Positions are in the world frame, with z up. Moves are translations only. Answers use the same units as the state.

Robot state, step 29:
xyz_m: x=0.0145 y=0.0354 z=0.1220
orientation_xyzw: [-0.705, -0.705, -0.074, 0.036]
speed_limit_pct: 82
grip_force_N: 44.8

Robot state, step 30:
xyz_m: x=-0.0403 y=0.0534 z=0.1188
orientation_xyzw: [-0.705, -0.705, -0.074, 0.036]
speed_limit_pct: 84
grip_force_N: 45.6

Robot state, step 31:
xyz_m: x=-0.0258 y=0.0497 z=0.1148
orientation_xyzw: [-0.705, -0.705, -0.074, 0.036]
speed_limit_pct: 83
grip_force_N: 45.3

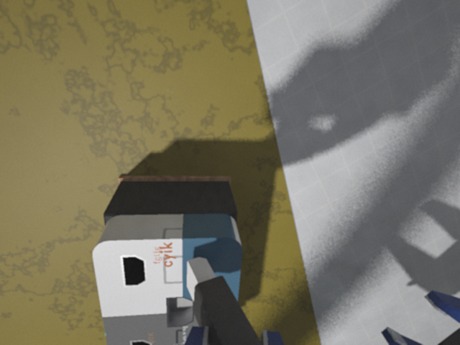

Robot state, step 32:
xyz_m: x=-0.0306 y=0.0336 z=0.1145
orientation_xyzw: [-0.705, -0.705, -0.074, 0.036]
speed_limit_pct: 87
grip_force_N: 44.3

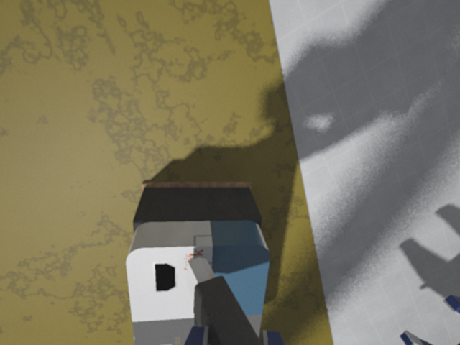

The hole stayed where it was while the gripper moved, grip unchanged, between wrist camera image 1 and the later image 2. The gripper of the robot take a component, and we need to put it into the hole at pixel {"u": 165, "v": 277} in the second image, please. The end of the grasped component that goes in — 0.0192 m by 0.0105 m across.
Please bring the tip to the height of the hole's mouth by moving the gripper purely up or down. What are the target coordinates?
x=-0.0306 y=0.0336 z=0.1110
